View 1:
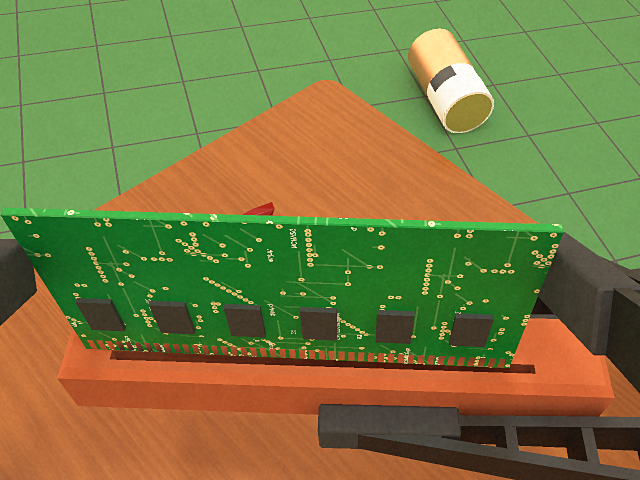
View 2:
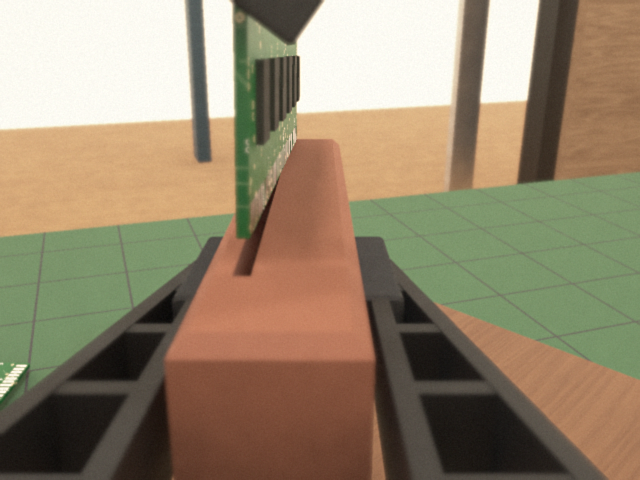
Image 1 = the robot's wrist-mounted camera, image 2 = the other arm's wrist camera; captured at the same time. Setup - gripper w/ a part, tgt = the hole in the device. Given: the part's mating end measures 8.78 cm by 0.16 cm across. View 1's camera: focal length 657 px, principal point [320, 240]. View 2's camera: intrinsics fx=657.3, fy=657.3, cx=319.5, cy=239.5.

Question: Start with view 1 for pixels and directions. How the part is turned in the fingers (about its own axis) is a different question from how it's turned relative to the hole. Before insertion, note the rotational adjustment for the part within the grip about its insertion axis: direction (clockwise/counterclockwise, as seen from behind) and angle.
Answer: Counterclockwise, 6°
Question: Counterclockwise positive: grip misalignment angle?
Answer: -6°
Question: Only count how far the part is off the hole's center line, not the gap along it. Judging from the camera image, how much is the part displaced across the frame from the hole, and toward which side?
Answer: 5.6 mm toward the left
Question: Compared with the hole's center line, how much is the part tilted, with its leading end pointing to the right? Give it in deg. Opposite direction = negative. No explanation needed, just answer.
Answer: +1
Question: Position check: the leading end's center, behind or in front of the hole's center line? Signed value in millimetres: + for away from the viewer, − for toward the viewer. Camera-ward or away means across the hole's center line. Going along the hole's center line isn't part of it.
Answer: +1.4
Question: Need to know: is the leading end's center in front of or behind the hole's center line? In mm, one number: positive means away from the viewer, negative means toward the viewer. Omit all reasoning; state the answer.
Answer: +1.4
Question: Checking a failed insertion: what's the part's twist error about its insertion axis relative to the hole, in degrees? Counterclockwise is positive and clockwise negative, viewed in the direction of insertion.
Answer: -2°
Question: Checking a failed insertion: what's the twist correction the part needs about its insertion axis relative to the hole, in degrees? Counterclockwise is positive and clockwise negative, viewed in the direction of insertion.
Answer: 2°
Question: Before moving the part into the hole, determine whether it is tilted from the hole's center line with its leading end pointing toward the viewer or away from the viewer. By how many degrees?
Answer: 1° toward
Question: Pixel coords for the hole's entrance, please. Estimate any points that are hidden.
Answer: [320, 362]
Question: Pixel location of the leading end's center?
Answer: [293, 355]
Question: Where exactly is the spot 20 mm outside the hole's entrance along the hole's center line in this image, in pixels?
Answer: [318, 312]
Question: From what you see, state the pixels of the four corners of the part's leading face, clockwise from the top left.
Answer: [98, 342], [497, 361], [498, 368], [96, 349]
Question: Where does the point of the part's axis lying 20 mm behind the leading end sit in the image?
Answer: [285, 302]
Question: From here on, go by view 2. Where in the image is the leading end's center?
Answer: [277, 172]
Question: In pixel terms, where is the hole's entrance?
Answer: [271, 185]
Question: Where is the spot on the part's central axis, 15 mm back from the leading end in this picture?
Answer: [277, 86]
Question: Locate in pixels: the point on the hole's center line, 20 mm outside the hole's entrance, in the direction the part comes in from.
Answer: [268, 65]
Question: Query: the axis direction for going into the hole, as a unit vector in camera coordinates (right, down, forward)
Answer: [0.00, 0.95, 0.30]
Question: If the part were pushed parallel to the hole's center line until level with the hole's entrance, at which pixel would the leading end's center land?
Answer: [277, 178]
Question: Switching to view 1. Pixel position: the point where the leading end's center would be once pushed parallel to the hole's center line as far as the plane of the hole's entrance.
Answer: [293, 357]
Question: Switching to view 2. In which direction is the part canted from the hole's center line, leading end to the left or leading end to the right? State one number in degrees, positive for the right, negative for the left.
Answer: -1
